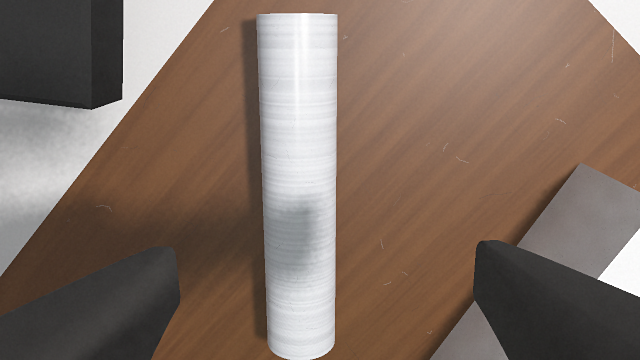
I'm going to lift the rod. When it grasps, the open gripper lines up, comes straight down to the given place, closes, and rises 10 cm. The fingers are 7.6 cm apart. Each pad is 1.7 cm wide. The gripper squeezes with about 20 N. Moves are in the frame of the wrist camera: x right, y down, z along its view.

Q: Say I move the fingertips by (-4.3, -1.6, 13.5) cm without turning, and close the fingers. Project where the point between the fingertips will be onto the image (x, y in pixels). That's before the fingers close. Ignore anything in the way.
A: (240, 194)

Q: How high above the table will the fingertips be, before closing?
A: 1.5 cm

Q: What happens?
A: A finger hits the rod on the way in.

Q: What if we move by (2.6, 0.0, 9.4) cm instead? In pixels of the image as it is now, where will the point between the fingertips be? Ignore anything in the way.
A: (381, 233)
